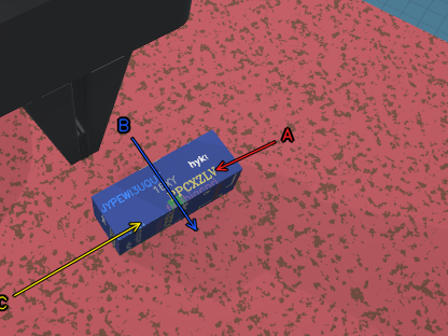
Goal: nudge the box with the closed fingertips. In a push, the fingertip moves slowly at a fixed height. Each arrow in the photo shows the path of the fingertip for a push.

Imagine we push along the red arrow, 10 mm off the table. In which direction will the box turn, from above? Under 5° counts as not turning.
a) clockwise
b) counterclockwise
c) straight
c
